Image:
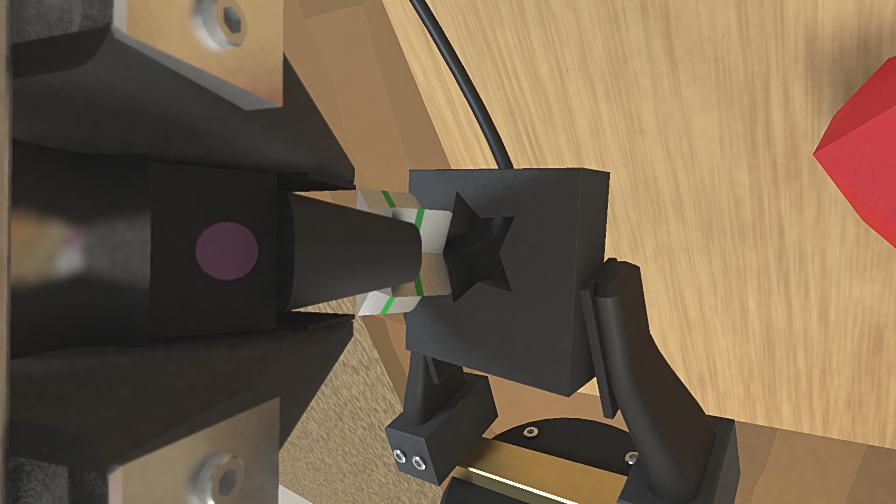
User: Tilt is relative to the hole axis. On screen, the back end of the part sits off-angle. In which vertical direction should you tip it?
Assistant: Down
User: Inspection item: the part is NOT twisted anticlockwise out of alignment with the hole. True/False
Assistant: False
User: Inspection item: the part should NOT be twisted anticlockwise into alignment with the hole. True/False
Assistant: True
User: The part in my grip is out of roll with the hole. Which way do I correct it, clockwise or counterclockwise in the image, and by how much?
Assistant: Clockwise, by 6°.
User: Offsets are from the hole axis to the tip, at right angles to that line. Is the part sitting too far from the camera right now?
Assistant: Yes
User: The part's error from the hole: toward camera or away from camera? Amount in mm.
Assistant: Away from camera, 3.2 mm.
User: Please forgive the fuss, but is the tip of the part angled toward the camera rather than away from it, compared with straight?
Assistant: Yes
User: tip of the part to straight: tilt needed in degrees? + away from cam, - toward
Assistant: +17°
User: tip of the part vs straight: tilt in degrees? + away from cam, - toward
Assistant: -17°
